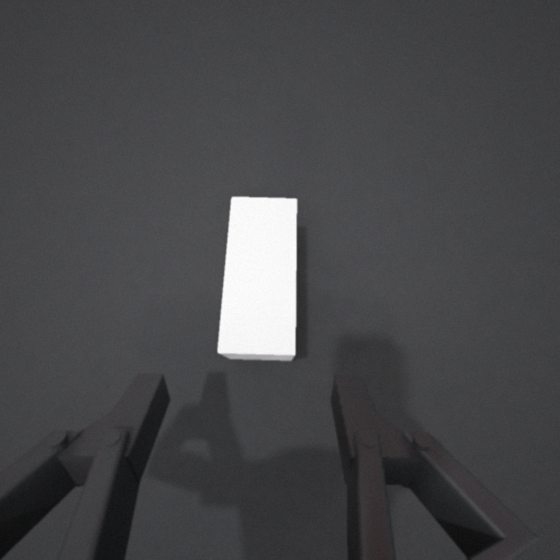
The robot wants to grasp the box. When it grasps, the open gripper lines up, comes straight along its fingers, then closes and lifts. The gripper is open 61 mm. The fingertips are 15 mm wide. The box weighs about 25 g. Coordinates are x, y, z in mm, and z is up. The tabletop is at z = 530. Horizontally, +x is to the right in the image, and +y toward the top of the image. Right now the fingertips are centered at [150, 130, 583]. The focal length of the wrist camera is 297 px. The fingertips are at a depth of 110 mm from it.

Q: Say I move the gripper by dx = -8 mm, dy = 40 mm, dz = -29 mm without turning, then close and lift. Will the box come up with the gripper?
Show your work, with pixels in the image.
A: Open fingertips: [180, 301] and [301, 302]
Their height above the table: 24 mm
Way in: clear.
The fingers overlap it by 28 mm from their tips.
Width at the pads: 35 mm
Once gripped, the pads press on it head-on.
Weight: about 25 g
Center of mass: [262, 281]
The pads can hold that.
Answer: Yes.
